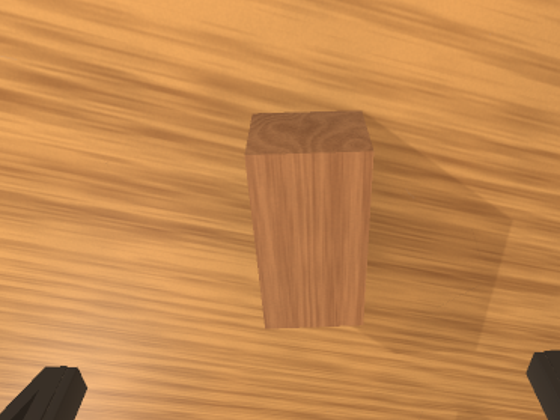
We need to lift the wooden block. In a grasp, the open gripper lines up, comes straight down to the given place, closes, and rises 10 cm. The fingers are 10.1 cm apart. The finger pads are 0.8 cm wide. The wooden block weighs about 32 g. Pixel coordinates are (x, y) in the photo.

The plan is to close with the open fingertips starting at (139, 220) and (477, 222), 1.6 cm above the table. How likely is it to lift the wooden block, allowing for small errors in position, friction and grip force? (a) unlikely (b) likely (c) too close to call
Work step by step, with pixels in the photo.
Way in: clear.
The fingers overlap it by 1.1 cm from their tips.
Width at the pads: 3.1 cm
Once gripped, the pads press on it head-on.
Weight: about 32 g
Center of mass: (310, 225), 0.3 cm horizontally from the middle of where it's gripped
The pads can hold that.
Answer: b
